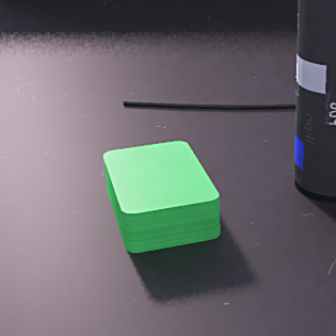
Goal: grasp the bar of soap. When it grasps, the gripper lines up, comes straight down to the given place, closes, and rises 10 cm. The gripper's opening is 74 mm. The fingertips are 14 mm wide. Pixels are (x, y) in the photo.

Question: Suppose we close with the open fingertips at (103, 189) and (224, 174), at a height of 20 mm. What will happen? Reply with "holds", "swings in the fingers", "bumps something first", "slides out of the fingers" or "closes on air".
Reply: holds
